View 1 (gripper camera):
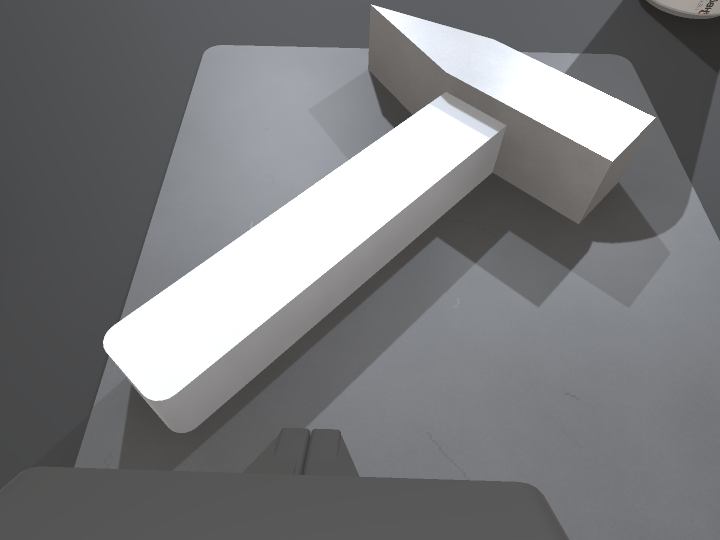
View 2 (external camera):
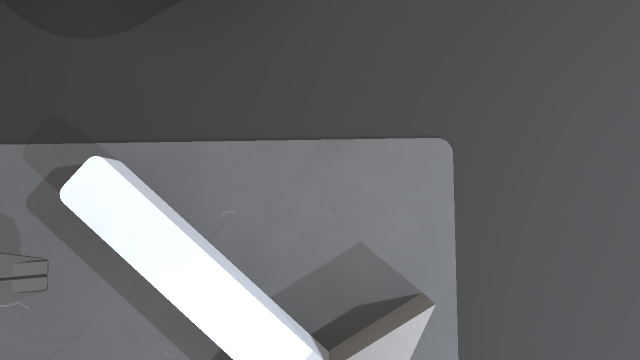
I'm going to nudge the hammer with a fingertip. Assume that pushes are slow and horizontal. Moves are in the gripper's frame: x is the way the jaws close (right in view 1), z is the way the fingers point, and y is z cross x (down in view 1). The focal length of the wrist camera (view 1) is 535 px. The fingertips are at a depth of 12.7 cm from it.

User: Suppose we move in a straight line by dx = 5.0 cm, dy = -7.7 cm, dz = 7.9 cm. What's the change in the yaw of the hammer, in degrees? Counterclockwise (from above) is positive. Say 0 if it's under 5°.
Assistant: -15
